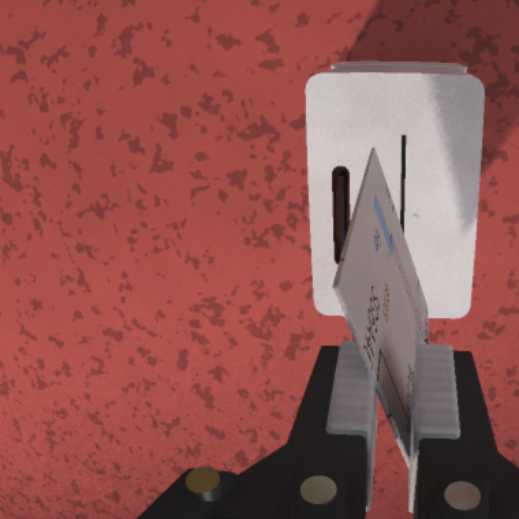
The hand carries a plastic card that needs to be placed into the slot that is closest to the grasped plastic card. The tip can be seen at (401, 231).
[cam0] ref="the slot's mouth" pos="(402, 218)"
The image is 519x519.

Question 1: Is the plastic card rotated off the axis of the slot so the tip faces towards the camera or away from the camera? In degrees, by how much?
3° towards
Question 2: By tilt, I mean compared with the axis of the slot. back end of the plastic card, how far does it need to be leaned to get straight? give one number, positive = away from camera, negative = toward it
-3°
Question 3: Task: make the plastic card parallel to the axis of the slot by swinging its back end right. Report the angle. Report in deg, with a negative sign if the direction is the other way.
0
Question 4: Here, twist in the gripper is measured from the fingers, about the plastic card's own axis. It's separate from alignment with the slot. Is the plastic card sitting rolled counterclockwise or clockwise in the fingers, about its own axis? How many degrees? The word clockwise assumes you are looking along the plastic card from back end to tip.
19° counterclockwise
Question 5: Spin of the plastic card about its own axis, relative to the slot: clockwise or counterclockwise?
Counterclockwise
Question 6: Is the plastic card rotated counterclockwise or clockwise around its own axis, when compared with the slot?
Counterclockwise
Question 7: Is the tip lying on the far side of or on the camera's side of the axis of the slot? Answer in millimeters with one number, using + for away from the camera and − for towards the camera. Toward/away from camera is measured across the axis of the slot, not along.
0.0
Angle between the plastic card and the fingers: 3°
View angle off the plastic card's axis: 22°
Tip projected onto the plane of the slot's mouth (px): (402, 218)
